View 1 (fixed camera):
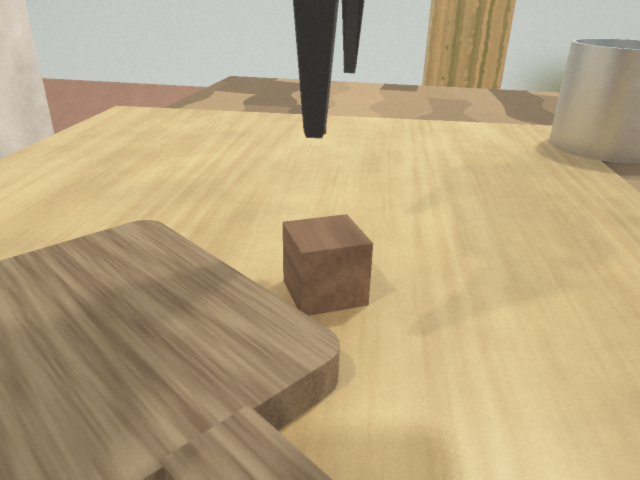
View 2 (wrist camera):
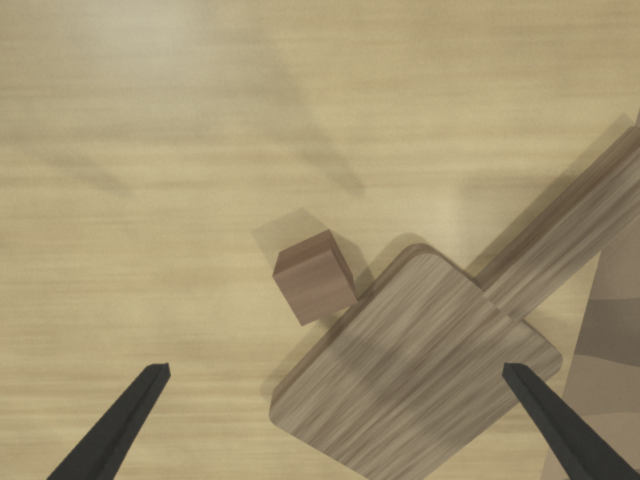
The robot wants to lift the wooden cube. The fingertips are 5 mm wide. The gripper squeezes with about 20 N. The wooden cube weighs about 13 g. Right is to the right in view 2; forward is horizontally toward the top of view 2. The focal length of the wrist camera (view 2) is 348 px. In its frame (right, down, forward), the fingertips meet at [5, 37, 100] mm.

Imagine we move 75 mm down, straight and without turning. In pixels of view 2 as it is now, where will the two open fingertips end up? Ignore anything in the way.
[232, 263] and [427, 263]

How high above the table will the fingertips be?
7 mm

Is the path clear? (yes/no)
no

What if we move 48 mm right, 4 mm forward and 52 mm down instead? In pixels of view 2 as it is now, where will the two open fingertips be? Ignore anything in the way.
[333, 276] and [559, 276]

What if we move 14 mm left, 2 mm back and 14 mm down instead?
[146, 345] and [436, 344]

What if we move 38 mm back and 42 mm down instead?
[221, 372] and [438, 371]

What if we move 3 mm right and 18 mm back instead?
[189, 416] and [503, 415]

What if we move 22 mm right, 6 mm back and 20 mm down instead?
[259, 344] and [534, 343]

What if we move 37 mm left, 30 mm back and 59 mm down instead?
[151, 334] and [351, 334]

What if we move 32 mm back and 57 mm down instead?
[229, 340] and [431, 340]
